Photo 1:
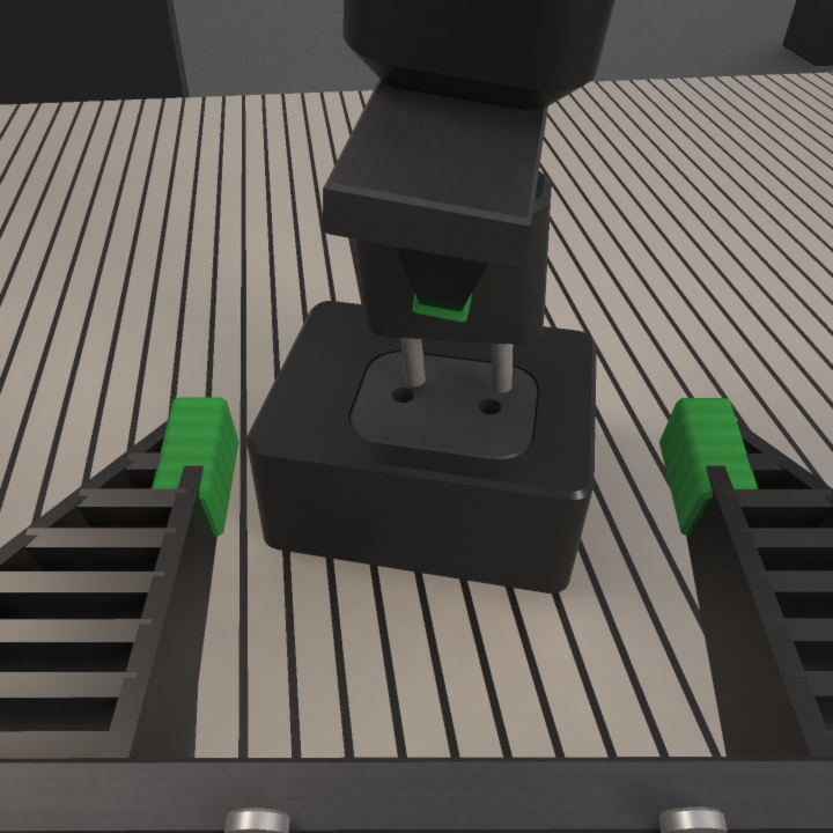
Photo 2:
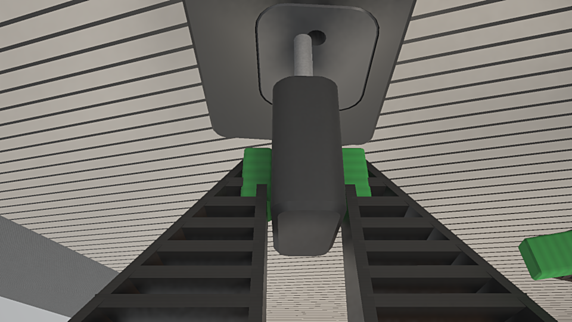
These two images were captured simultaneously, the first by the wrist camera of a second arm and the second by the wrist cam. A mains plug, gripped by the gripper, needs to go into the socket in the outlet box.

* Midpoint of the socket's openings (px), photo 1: (446, 400)
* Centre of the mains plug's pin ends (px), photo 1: (458, 384)
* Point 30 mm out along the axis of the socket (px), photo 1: (453, 282)
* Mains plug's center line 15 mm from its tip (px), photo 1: (455, 330)
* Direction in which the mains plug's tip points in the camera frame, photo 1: [0.07, 0.70, 0.71]
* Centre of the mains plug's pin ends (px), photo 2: (301, 64)
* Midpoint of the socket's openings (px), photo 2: (313, 64)
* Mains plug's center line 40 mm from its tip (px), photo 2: (304, 202)
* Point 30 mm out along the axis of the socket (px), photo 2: (310, 155)
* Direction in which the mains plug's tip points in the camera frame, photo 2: [0.00, -0.88, 0.47]
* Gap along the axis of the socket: 2.1 mm
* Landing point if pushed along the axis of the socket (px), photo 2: (301, 58)
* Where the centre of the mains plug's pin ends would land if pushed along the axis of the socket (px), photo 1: (457, 391)

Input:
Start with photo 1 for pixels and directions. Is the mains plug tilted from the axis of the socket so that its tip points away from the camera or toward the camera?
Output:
Away

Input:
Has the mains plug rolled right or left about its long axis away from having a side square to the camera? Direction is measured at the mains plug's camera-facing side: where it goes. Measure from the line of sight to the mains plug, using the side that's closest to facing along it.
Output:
Left

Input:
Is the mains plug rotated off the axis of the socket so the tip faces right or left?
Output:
Right

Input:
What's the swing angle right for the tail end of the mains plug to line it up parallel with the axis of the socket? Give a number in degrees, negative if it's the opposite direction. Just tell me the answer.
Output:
5

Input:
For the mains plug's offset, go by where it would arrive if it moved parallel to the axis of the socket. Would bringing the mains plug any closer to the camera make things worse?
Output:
No

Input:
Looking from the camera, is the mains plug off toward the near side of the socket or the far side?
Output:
Far side
